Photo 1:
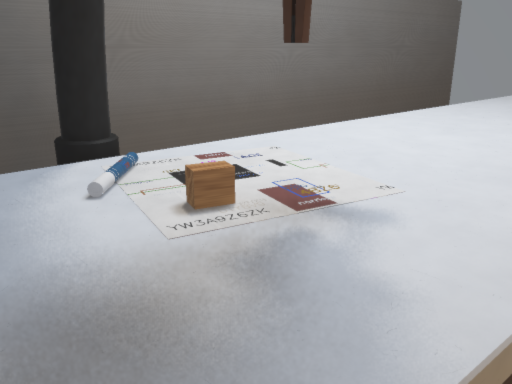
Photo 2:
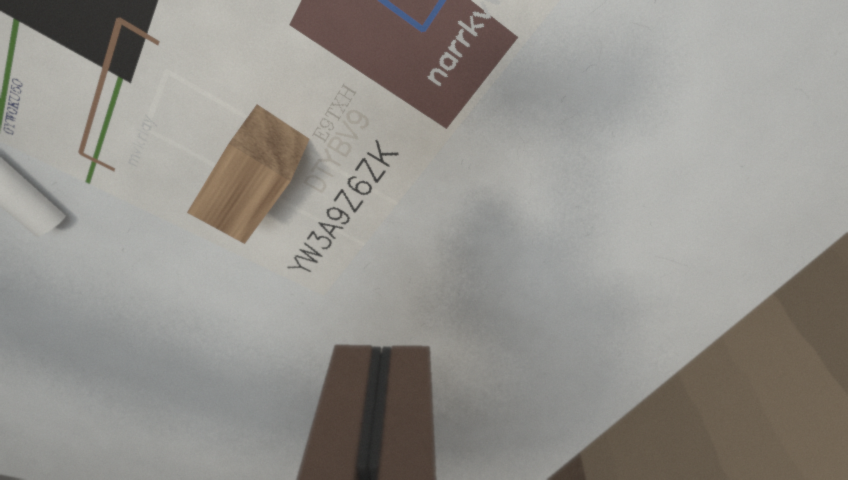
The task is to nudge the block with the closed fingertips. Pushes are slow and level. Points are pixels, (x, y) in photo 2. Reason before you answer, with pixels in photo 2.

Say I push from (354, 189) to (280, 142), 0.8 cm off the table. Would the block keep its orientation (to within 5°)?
Center of mass: (250, 174)
Looking along the push, its line passes 1.5 cm right of the center of mass.
Pushing on the right turns it counterclockwise.
Answer: No.
